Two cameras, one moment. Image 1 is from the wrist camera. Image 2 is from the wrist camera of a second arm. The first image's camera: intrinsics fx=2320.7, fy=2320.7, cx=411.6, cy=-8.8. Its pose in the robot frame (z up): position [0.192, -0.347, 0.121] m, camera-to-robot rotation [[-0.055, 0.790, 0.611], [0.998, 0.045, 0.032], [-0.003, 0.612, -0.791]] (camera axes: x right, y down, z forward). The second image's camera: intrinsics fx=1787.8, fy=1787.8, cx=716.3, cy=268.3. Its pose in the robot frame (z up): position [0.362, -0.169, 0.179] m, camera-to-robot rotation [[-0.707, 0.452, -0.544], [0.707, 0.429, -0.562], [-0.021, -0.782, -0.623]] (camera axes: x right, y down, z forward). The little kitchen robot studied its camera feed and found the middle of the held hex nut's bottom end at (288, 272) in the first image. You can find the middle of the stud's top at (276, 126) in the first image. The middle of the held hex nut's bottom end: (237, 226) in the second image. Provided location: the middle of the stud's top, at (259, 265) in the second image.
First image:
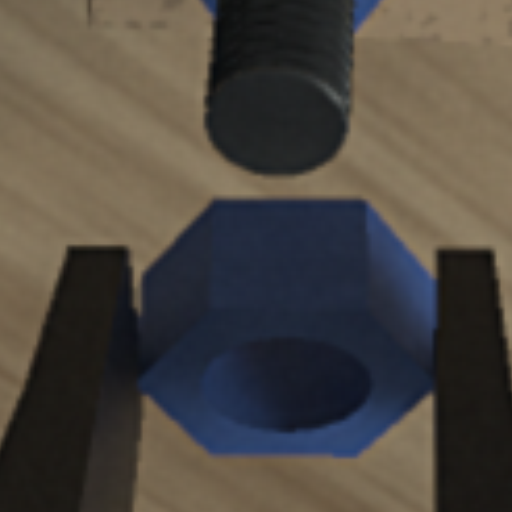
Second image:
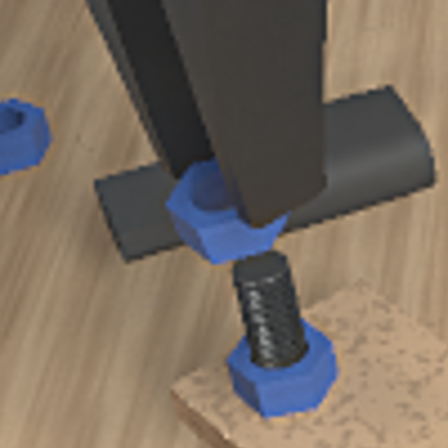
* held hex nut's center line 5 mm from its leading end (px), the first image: (287, 354)
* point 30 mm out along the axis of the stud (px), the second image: (216, 77)
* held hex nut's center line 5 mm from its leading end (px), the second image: (226, 199)
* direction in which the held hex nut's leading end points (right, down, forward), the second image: [0.11, 0.68, 0.72]
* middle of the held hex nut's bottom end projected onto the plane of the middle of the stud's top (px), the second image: (249, 276)
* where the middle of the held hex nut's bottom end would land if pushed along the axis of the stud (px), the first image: (295, 160)

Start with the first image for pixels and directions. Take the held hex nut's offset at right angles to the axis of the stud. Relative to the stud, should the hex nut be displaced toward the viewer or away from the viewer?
Toward the viewer

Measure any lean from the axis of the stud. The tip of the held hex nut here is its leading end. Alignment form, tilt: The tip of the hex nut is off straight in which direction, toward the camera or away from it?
The tip is off straight by 9° toward the camera.

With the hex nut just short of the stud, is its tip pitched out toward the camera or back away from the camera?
Out toward the camera

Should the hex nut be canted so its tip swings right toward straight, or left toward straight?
Right

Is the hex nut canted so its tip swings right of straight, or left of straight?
Left

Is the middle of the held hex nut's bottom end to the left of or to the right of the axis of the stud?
right

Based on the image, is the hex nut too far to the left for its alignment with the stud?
No

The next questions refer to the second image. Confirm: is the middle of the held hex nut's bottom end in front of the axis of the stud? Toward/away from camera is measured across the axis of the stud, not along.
yes

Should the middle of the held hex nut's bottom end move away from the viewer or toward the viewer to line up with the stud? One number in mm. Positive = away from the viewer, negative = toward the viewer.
+2.0

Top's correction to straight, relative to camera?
6° away from the camera.

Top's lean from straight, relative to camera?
6° toward the camera.
